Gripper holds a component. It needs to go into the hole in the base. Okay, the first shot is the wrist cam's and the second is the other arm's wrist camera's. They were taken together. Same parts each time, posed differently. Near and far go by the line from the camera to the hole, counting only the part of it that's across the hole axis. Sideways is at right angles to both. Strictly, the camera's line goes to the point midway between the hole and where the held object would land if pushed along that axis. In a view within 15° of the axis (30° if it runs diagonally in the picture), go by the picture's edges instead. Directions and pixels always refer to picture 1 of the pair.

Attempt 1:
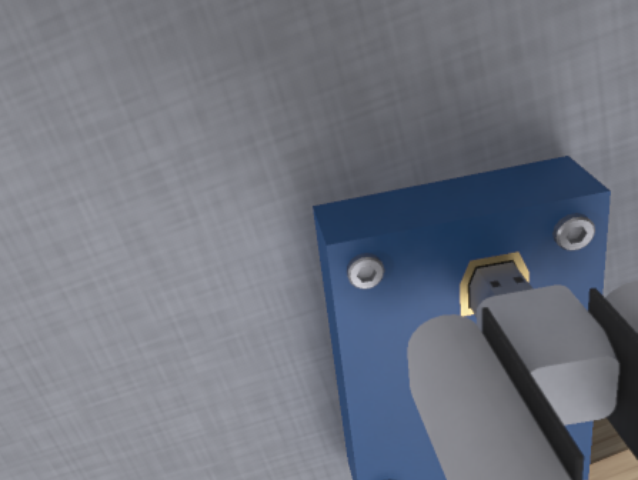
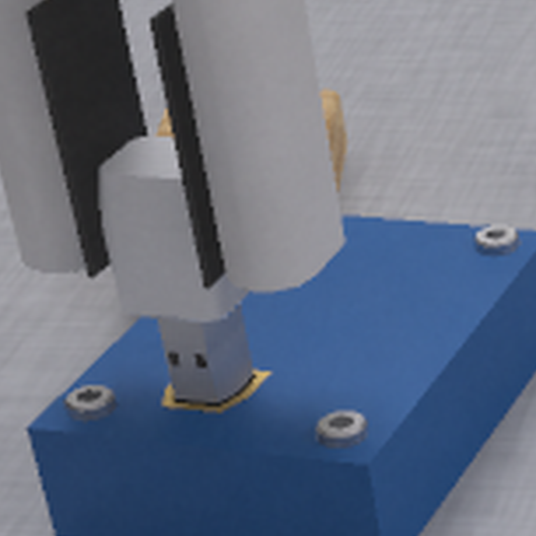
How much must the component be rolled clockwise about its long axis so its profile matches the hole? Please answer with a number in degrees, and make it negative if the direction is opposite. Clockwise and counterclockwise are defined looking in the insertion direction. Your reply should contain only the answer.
0

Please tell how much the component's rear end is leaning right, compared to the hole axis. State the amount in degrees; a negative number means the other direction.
0

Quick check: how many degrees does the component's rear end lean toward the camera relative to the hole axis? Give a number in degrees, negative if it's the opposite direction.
0

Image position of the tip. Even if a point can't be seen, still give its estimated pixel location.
[494, 284]

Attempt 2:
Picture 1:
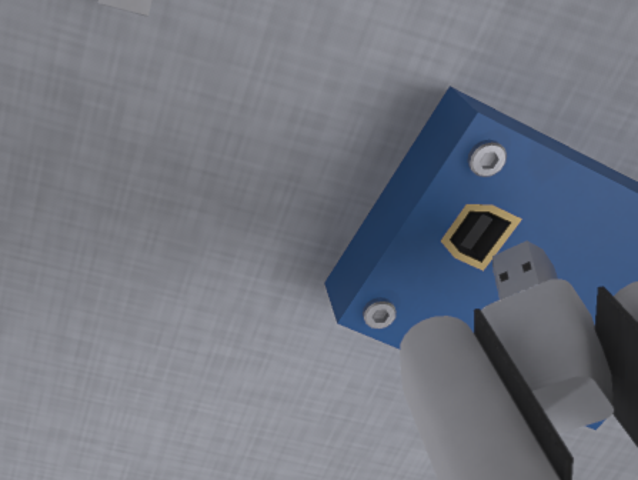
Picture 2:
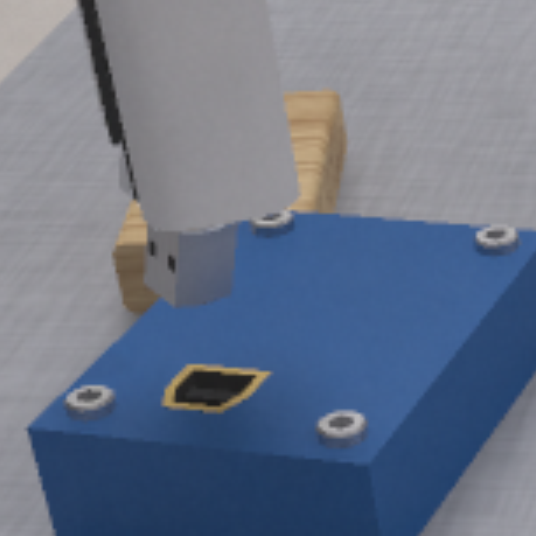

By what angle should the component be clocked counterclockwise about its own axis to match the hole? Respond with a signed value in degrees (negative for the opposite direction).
25

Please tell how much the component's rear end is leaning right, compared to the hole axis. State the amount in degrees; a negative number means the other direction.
-15

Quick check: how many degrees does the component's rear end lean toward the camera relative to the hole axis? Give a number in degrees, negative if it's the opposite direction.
-6

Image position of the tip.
[519, 262]

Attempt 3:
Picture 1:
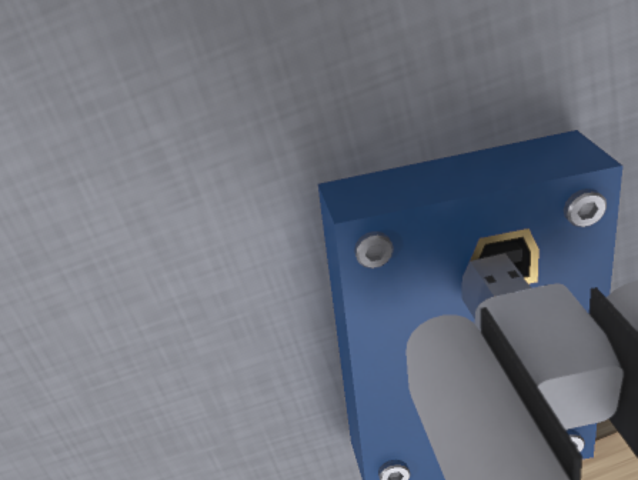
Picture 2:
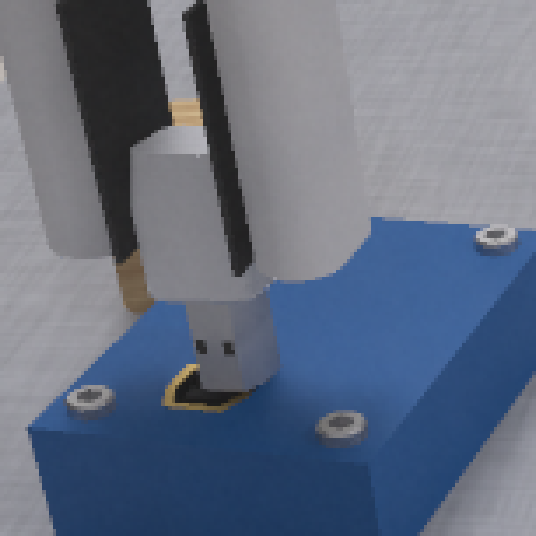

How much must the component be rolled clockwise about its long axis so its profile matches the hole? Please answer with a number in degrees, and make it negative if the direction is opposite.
0

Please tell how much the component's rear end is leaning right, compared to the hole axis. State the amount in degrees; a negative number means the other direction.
0

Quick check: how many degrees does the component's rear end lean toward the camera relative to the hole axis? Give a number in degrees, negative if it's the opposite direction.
-6

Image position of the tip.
[486, 274]

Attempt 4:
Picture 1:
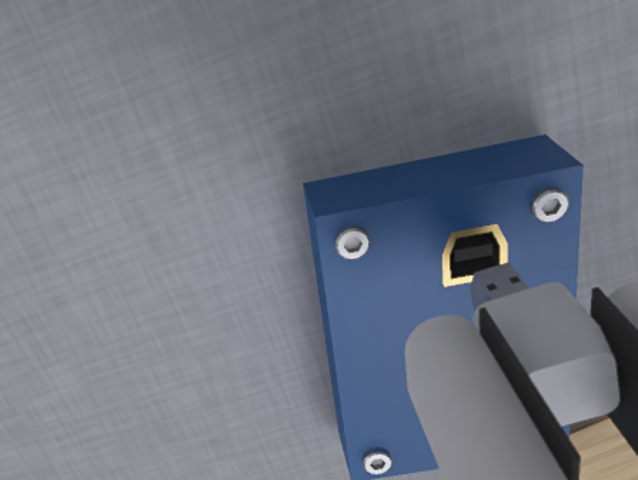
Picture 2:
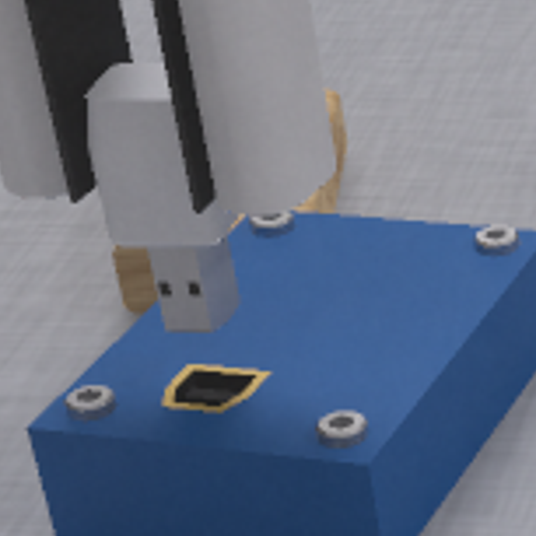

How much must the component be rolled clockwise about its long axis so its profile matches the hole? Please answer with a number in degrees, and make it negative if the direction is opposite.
9

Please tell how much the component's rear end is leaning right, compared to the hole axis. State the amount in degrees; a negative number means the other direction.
0

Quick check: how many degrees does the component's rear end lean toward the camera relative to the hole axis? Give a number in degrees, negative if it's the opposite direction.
0

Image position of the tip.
[494, 285]

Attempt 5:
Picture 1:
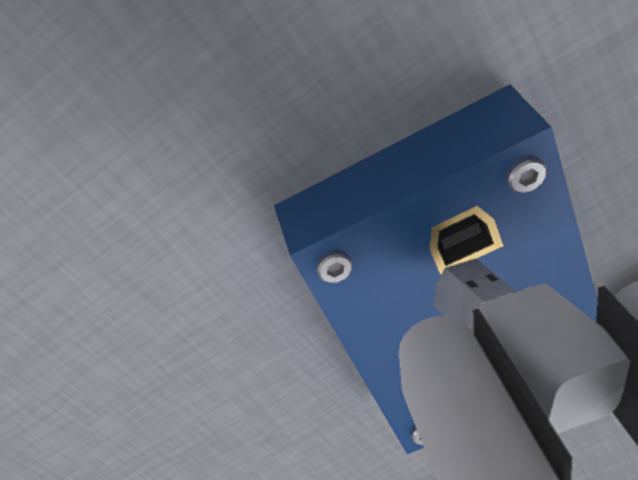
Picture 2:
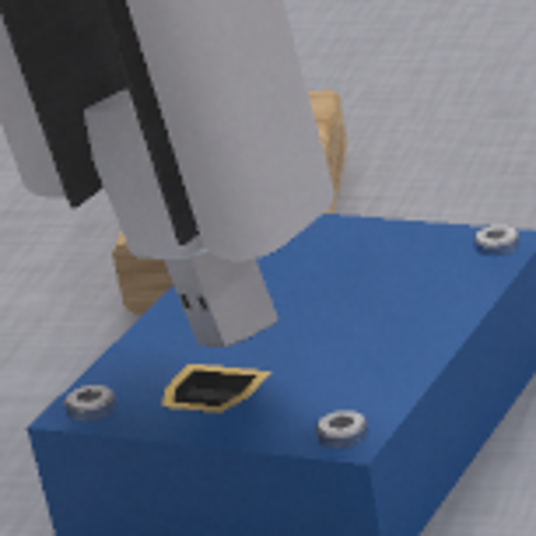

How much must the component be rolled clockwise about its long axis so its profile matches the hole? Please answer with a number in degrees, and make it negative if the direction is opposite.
-24

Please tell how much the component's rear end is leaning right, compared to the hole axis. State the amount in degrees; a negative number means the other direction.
13

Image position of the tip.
[456, 280]

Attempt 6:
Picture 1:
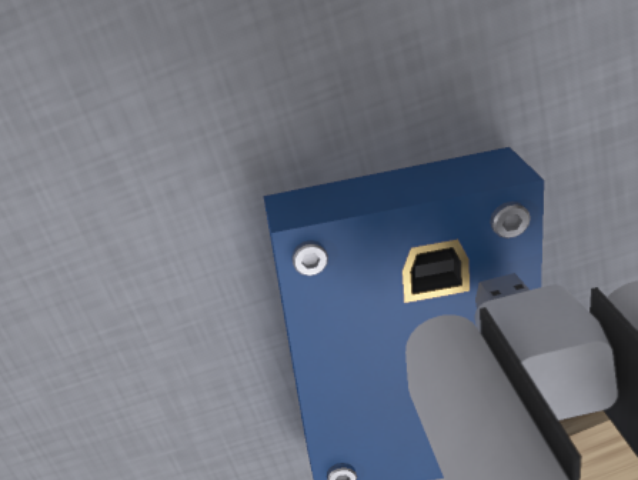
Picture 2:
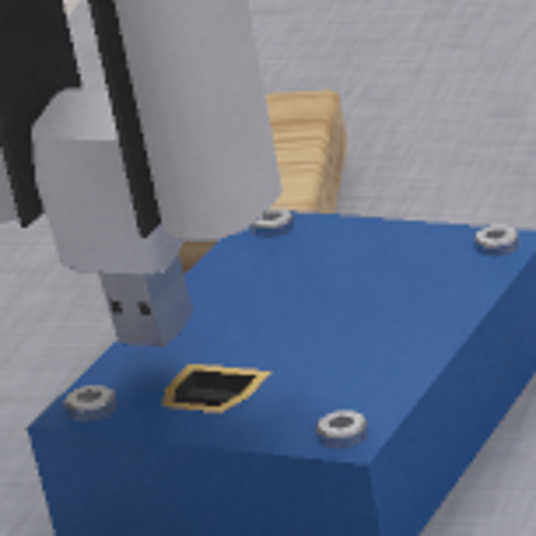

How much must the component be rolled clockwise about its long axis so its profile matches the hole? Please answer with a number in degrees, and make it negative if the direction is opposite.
6

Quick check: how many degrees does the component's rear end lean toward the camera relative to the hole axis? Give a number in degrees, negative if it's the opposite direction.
8

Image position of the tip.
[500, 296]
